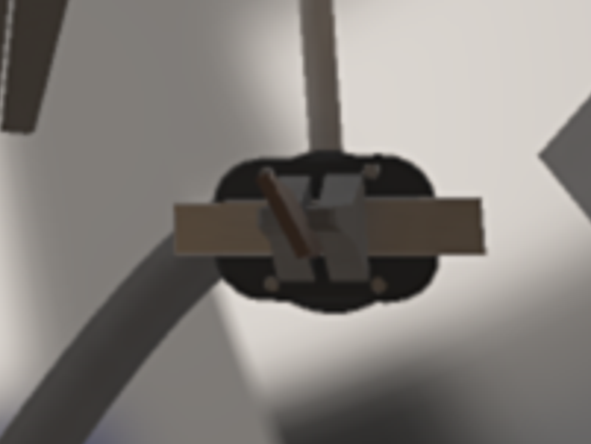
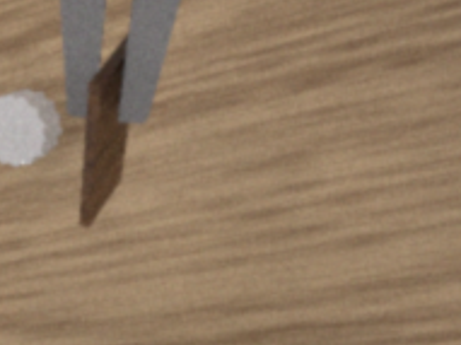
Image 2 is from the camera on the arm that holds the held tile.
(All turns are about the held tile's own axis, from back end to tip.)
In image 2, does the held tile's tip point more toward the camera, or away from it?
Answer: Away
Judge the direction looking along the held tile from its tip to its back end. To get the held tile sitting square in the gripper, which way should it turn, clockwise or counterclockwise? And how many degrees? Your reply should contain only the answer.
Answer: Clockwise, 25 deg
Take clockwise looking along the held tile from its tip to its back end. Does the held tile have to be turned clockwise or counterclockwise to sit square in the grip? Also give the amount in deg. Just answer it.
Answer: Clockwise, 25 deg
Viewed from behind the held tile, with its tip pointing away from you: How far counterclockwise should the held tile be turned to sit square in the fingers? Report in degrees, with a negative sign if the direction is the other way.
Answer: 25
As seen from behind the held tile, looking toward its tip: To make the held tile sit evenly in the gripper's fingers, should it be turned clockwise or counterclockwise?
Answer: Counterclockwise
